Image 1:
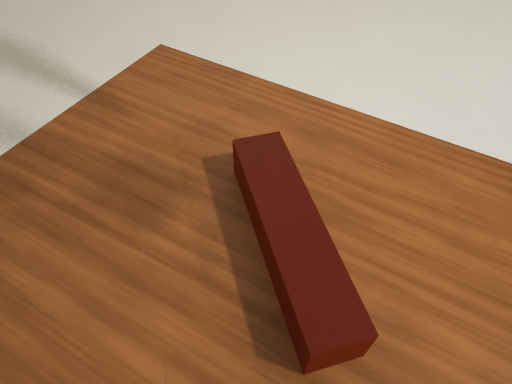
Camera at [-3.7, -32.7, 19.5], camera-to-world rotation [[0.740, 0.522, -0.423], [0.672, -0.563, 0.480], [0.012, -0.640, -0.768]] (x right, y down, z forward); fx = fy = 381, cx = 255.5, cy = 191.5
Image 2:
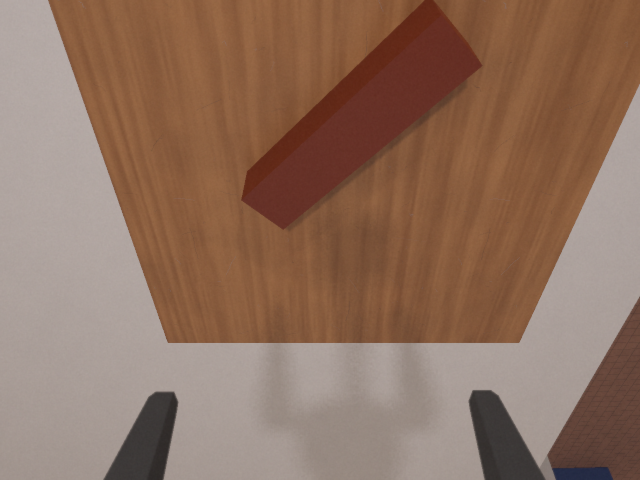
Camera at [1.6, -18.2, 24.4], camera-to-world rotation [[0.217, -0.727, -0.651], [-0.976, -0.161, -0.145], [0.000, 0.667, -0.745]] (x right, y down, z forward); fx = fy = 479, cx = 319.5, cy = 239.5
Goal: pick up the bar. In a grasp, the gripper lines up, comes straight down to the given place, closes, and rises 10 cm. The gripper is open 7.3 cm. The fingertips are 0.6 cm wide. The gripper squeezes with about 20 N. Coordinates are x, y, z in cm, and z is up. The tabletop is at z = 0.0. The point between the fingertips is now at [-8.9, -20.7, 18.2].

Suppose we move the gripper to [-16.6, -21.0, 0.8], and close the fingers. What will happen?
A finger catches its edge, and pushes it aside.

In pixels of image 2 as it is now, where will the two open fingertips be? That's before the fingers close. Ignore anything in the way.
[242, 206] and [358, 205]

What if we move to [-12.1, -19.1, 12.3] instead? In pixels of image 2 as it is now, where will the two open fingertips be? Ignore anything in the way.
[168, 292] and [360, 291]

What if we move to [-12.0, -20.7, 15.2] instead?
[194, 363] and [411, 362]

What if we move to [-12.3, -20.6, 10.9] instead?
[213, 276] and [393, 275]
